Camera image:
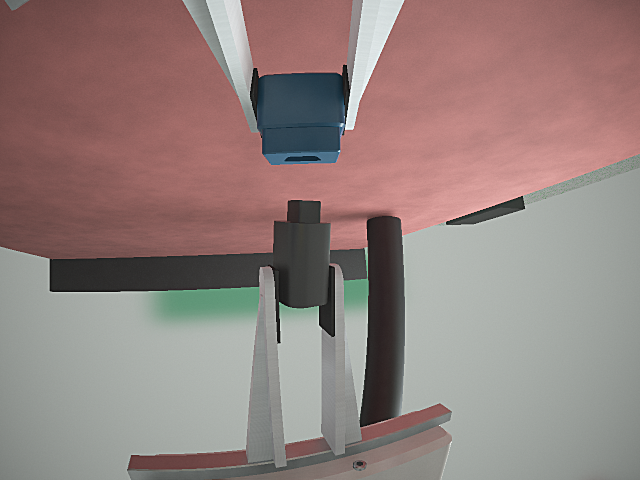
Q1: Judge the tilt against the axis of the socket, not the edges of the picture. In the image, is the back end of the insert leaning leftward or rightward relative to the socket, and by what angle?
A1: Leftward, 4°

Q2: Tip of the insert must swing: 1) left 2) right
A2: 1

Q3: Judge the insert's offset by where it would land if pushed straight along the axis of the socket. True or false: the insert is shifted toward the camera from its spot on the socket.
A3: True
